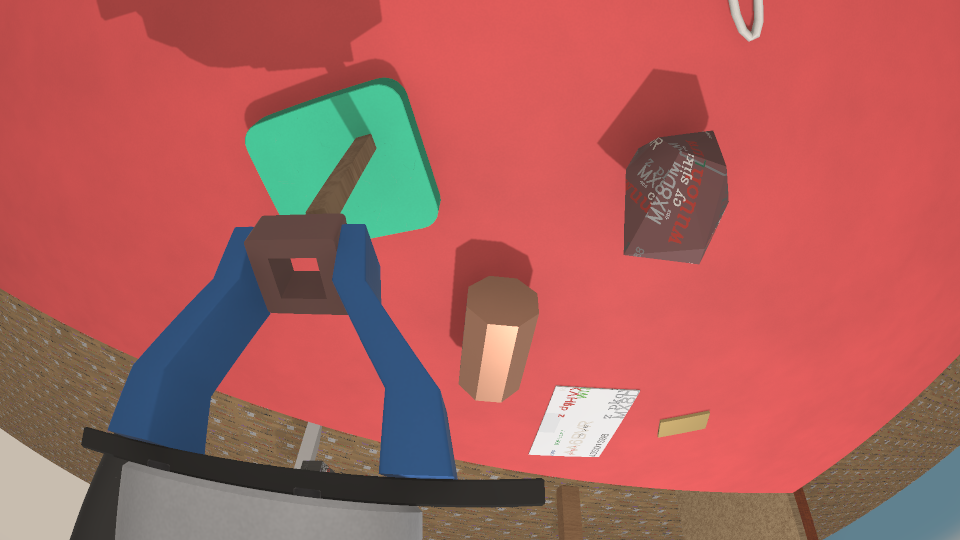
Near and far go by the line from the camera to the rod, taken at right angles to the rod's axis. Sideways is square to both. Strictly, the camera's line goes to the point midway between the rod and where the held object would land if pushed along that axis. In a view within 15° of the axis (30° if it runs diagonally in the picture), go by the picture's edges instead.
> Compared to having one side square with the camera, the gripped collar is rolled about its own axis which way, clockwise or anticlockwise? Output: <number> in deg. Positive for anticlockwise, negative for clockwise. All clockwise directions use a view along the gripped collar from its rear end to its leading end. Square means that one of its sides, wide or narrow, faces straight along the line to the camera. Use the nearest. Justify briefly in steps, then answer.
Across its leading end, its midline runs from (270, 252) to (352, 251)
Square to the camera, that would run from (271, 232) to (349, 271)
So it's rolled about 33° anticlockwise
Final answer: 33
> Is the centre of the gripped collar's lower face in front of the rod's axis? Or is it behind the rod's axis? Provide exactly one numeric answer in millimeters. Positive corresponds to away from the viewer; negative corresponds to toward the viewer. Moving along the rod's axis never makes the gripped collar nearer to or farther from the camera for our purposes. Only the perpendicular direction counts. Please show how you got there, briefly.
Leading end at (310, 252), rod at (319, 219)
Gap along the axis ≈ 2.4 mm
Pushed straight on, it lands at (313, 247)
Its miss has a component of 26.8 px away from the viewer
Scale that way ≈ 2.73 px/mm
Offset = 26.8 / 2.73 = 9.8 mm
Final answer: 9.8
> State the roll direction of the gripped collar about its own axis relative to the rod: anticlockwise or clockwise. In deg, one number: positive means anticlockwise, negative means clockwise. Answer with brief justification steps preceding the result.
Across its leading end, its midline runs from (270, 252) to (352, 251)
Matched to the rod, that would run from (274, 260) to (349, 242)
So it's rolled about 14° clockwise
Final answer: -14
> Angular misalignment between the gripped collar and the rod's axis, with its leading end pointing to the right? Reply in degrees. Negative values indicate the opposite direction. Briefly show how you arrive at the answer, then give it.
Leading end at (310, 252)
10 mm back along its center line: (299, 274)
If it were straight, that would be at (298, 274)
The difference has a component of 1.2 px to the right
At about 3.7 px/mm, that's 1.2 / 3.7 = 0.3 mm
Its rear end leans asin(0.3 / 10) = 2° that way, so its leading end points to the left
Final answer: -2
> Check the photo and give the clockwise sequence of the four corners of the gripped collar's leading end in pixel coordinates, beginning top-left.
(259, 215), (345, 212), (359, 286), (281, 285)
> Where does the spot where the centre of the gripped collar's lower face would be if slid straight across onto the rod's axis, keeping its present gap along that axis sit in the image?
(316, 224)
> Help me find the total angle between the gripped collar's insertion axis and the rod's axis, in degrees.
3°
